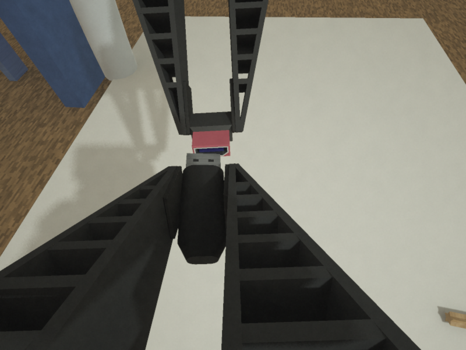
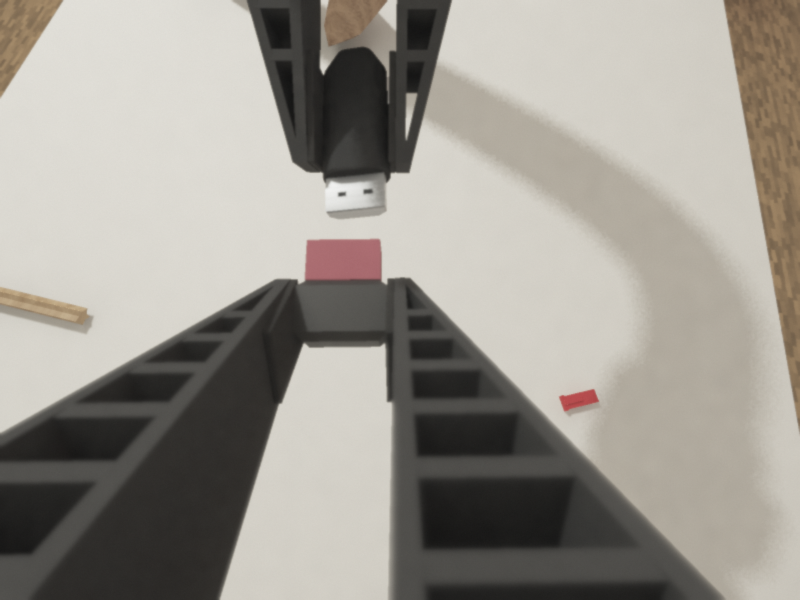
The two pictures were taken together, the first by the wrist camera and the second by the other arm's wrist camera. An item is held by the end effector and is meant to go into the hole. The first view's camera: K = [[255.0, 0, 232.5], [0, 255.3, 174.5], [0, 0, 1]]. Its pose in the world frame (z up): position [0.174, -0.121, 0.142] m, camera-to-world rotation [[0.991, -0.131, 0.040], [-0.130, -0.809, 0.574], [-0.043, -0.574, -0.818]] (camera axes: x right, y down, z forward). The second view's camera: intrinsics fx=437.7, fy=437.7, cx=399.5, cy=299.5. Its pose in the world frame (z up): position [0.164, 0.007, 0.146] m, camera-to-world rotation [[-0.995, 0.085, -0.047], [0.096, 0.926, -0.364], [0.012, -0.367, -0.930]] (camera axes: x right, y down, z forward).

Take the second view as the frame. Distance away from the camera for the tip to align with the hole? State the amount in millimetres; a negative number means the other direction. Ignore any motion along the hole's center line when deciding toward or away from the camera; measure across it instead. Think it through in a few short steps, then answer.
The second view: tip at [357, 213], hole at [345, 244]
The first view: tip at [203, 156], hole at [211, 151]
Let g be the gap along the axis, d the offset away from the second view's camera, and s the offset to the right in the second view
s ≈ 2.6 mm
In the second view it looks 7.3 mm out along the axis: 0.91 g - 0.41 d + 0.01 s = 7.3
In the first view it looks 2.2 mm out along the axis: 0.71 g + 0.69 d + 0.16 s = 2.2
Solving: g = 6.3 mm, d = -3.9 mm
Answer: 3.9
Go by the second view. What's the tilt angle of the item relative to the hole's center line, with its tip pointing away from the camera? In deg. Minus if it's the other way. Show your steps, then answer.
Tip at [357, 213]
30 mm back along its center line: [355, 106]
If it were straight, that would be at [359, 108]
The difference has a component of 1.2 px towards the camera
At about 2.81 px/mm, that's 1.2 / 2.81 = 0.4 mm
Its rear end leans asin(0.4 / 30) = 1° that way, so its tip points away from the camera
Answer: 1
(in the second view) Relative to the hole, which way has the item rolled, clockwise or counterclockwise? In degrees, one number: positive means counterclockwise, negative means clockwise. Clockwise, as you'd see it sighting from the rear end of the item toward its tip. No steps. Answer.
-8
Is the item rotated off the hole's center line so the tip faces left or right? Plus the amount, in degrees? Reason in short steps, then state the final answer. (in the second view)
Tip at [357, 213]
30 mm back along its center line: [355, 106]
If it were straight, that would be at [359, 108]
The difference has a component of 3.5 px left
At about 3.97 px/mm, that's 3.5 / 3.97 = 0.9 mm
Its rear end leans asin(0.9 / 30) = 2° that way, so its tip points right
Answer: 2 degrees right
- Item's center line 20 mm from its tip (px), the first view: [203, 194]
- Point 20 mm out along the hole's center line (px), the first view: [210, 187]
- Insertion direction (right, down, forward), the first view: [-0.04, -0.77, 0.64]
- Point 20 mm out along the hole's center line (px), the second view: [347, 171]
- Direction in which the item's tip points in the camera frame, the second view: [0.04, 0.96, -0.28]
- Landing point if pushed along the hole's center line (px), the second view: [356, 238]
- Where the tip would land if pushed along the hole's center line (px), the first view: [203, 146]
